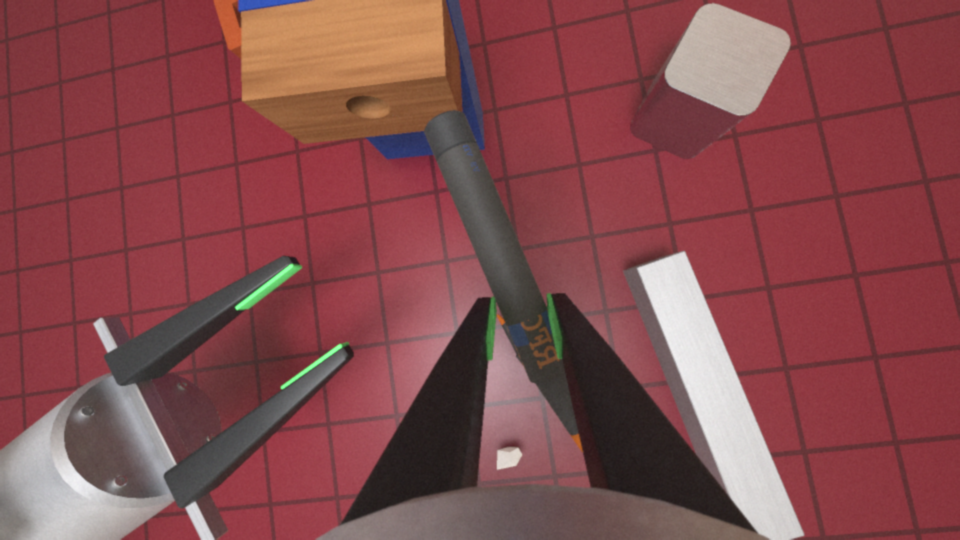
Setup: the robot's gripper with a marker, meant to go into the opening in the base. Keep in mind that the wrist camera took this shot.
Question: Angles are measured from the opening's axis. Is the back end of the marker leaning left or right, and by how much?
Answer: Right, 20.1°

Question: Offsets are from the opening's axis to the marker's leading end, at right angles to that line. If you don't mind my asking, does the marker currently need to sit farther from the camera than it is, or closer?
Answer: farther

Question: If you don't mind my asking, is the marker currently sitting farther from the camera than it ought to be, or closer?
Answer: closer

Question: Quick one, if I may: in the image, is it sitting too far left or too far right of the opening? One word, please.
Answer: right

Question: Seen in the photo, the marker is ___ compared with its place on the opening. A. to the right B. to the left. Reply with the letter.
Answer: A
